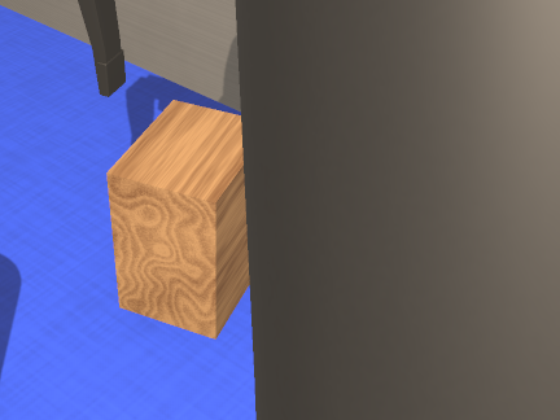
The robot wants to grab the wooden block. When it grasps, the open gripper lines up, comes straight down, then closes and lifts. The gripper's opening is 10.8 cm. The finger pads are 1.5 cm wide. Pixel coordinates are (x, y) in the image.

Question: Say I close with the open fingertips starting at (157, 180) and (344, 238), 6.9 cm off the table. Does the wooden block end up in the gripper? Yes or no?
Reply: No
